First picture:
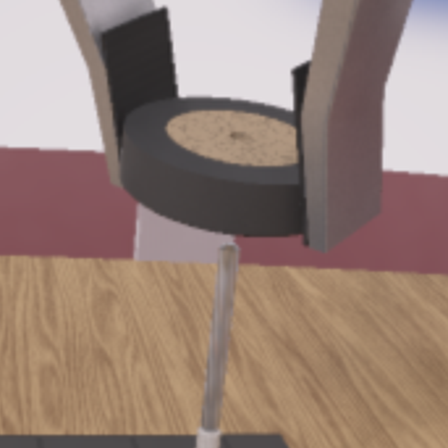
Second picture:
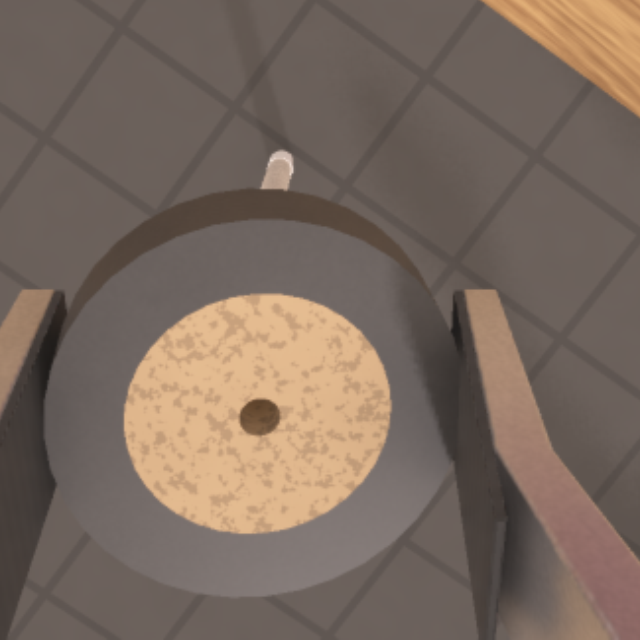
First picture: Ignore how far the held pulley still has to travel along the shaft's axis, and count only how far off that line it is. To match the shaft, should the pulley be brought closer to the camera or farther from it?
Farther
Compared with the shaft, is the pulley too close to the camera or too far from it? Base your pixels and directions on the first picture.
Too close
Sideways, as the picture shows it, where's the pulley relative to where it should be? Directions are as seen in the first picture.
Too far left
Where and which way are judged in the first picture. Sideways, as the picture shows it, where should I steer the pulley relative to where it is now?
Further right
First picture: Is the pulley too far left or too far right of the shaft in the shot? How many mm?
Left, 1 mm
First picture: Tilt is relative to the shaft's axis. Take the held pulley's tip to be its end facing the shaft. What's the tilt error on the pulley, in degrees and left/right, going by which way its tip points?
2° left
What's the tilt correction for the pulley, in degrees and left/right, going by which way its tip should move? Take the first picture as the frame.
2° right
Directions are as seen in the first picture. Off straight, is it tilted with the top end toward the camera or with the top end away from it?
Top toward
